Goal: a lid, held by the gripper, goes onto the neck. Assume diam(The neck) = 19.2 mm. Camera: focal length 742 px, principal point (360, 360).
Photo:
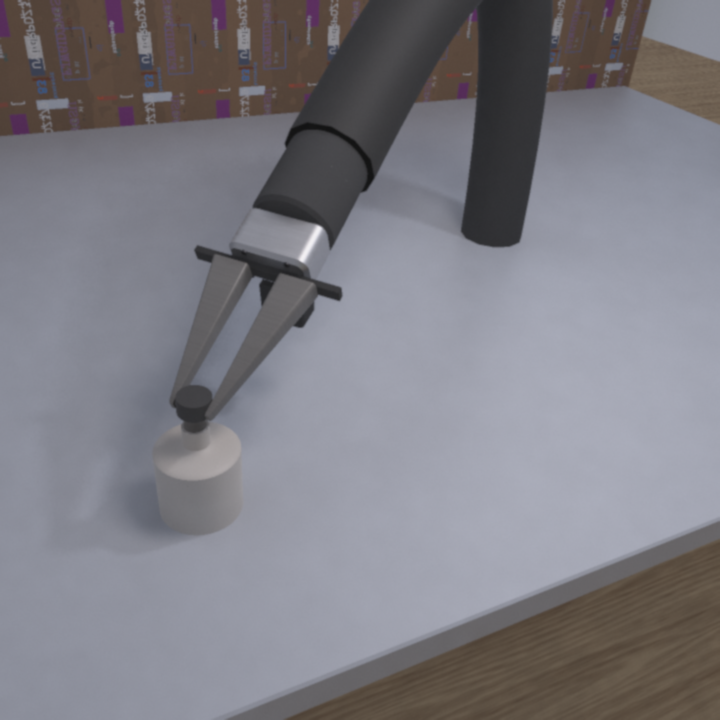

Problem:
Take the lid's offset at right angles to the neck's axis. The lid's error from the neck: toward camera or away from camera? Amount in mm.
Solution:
Toward camera, 1.6 mm.
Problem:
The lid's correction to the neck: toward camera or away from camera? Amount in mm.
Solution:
Away from camera, 1.6 mm.
